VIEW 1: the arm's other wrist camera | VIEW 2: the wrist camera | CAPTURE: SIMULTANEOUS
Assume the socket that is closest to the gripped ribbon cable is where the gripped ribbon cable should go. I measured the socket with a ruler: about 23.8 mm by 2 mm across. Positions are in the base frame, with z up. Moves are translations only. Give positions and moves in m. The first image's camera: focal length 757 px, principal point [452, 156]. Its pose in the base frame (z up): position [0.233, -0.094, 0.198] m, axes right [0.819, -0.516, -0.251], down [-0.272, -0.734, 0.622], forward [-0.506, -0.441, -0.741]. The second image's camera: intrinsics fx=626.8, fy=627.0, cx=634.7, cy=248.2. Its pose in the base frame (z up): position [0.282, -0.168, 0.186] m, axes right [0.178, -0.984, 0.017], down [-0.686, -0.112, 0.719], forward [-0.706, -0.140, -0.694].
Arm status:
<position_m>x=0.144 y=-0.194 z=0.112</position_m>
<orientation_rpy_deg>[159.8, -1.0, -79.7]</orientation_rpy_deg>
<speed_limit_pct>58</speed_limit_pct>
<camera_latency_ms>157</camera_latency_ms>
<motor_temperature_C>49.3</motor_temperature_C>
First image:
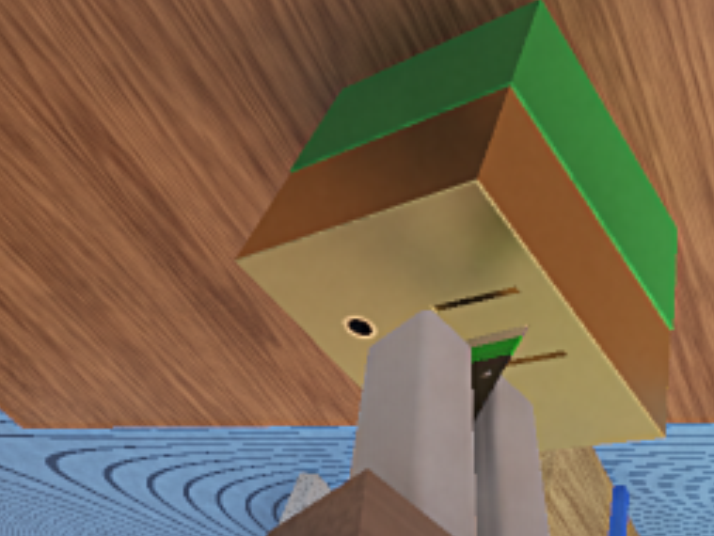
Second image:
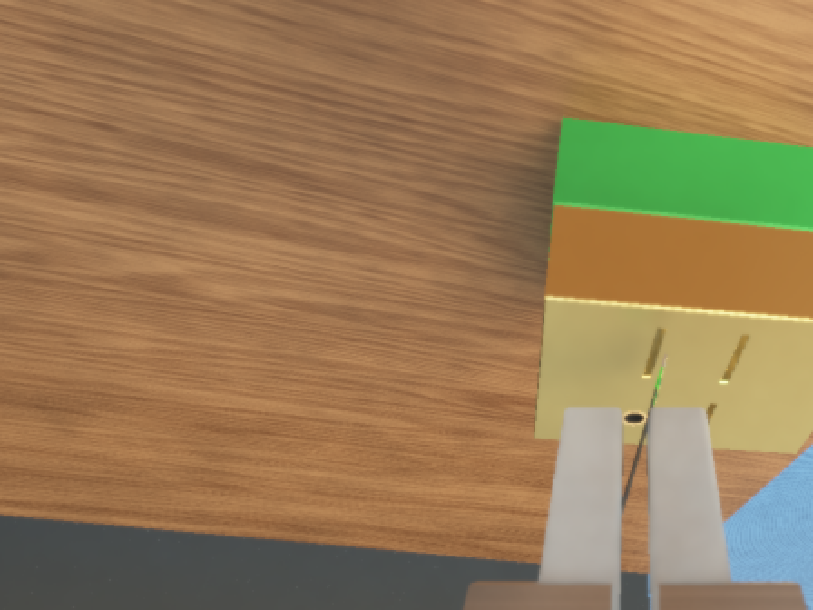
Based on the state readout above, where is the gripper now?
x=0.144 y=-0.194 z=0.112

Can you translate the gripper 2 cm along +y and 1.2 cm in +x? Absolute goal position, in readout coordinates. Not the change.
x=0.156 y=-0.174 z=0.112

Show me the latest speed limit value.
58%
